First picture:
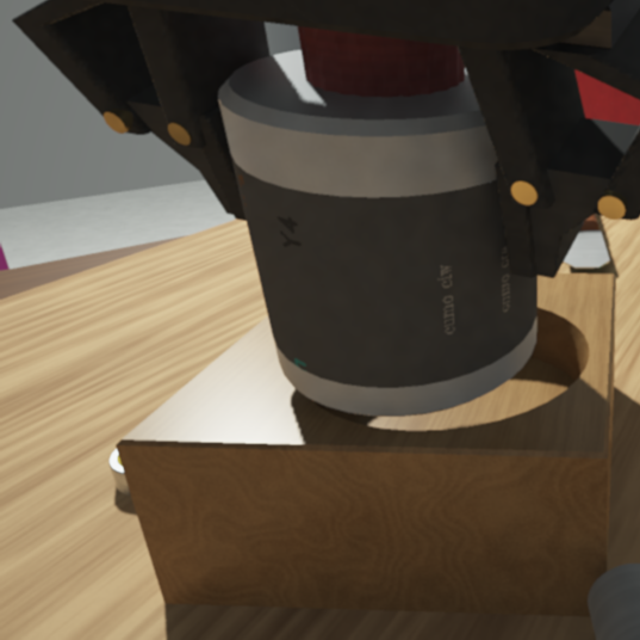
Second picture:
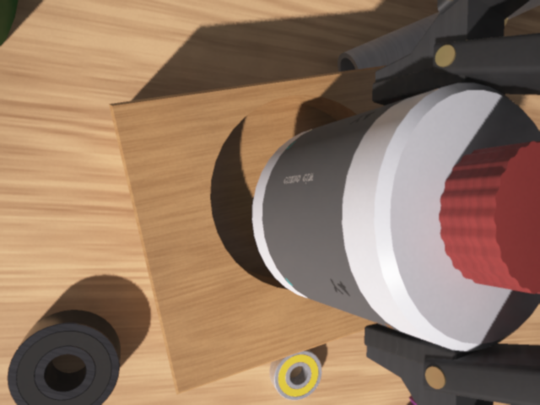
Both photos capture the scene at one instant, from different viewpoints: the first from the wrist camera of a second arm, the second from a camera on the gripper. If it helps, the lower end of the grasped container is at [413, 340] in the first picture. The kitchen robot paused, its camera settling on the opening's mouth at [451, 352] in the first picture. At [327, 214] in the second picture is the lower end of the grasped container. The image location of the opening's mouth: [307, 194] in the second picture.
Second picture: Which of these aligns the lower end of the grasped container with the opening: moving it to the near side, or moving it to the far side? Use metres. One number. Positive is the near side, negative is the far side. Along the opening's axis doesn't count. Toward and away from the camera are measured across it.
0.0065
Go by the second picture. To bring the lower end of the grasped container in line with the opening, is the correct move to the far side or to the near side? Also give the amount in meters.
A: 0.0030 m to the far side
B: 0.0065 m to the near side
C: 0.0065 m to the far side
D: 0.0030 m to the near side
B
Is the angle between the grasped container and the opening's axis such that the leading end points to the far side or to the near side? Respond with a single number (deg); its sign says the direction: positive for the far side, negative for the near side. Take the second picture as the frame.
-7
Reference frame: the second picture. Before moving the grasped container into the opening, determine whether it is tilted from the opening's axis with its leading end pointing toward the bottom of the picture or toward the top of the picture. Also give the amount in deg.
down, 6°
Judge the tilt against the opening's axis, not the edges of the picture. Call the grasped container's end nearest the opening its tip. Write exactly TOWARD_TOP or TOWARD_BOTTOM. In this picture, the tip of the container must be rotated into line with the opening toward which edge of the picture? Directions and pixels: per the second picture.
TOWARD_TOP
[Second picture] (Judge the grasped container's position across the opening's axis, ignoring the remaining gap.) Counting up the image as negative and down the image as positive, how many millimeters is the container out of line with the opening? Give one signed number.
+5.3 mm
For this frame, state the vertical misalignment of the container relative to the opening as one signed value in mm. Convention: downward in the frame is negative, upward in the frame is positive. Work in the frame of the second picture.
-5.3 mm
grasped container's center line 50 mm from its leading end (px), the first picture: [392, 130]
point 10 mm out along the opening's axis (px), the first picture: [448, 314]
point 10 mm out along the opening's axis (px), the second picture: [319, 195]
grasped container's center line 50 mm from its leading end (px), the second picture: [447, 215]
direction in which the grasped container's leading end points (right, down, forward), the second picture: [-0.45, 0.01, 0.89]
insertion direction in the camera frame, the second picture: [-0.32, -0.08, 0.95]
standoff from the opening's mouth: 0.0050 m
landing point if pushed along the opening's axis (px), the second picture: [321, 212]
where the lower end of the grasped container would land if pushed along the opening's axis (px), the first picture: [415, 359]
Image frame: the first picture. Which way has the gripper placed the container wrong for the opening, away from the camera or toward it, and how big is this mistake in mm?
Toward the camera, 1.7 mm.
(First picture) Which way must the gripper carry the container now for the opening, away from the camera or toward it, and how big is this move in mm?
Away from the camera, 1.7 mm.
